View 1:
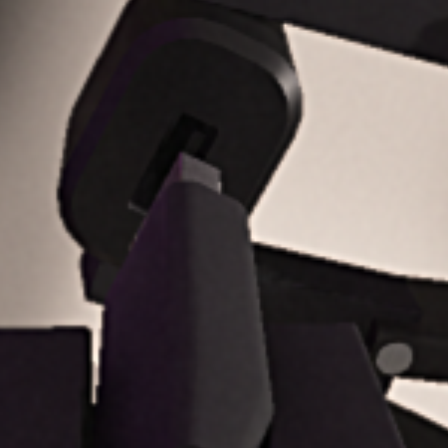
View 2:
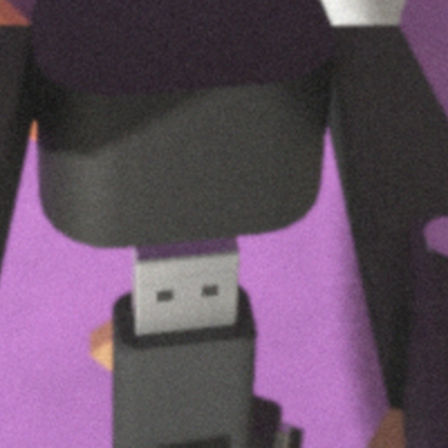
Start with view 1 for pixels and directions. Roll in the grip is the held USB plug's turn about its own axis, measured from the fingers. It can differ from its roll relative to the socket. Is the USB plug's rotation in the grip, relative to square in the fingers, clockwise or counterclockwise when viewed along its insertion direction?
Clockwise
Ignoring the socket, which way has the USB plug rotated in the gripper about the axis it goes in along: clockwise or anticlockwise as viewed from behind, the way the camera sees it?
clockwise
